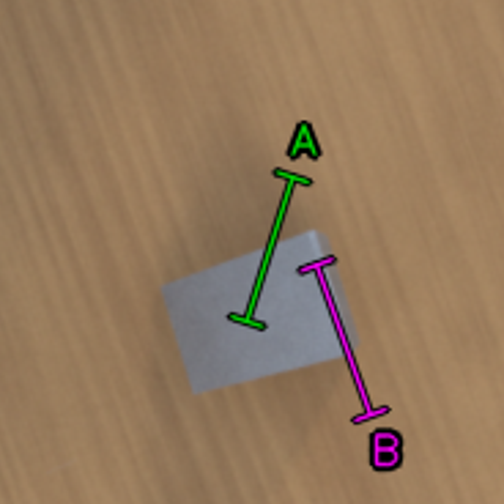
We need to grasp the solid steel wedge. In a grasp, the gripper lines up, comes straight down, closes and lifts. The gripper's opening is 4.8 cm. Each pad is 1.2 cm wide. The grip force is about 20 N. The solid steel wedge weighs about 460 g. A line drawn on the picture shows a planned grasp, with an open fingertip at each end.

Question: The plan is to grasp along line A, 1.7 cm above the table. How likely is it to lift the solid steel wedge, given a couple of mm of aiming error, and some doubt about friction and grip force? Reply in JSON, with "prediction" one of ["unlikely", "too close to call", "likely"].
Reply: {"prediction": "unlikely"}
